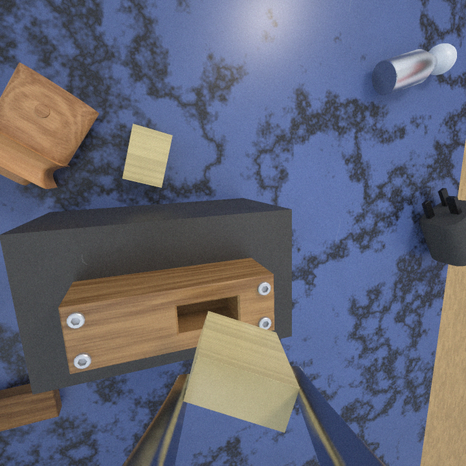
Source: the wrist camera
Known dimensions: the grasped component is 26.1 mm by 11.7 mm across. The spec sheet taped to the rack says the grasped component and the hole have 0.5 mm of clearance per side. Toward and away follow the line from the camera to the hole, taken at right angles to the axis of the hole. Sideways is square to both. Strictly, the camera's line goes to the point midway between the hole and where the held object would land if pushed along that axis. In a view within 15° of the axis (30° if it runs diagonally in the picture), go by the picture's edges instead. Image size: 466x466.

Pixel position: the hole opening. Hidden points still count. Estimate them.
[209, 315]
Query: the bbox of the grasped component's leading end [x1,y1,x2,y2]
[198, 310, 276, 362]
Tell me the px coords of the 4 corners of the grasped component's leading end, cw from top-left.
[208, 310], [276, 332], [266, 362], [198, 341]
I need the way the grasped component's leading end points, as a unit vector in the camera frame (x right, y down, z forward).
[-0.01, -0.04, 1.00]
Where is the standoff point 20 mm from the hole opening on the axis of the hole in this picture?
[221, 339]
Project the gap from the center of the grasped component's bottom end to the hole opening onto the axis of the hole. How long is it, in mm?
23.8 mm
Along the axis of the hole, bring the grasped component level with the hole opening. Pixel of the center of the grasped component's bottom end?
[220, 309]
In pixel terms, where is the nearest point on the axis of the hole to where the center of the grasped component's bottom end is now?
[224, 344]
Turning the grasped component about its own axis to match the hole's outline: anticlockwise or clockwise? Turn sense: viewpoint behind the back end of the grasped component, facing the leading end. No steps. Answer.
Anticlockwise
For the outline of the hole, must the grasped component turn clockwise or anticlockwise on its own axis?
Anticlockwise
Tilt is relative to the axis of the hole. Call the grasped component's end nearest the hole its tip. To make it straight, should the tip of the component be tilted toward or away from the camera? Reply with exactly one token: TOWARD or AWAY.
TOWARD
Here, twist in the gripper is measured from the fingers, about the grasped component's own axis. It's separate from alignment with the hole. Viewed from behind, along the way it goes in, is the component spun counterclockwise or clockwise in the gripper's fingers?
clockwise
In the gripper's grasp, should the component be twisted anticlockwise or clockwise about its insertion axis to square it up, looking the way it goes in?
Anticlockwise
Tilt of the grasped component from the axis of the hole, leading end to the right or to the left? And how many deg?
11° right
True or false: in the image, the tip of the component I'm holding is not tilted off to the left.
True
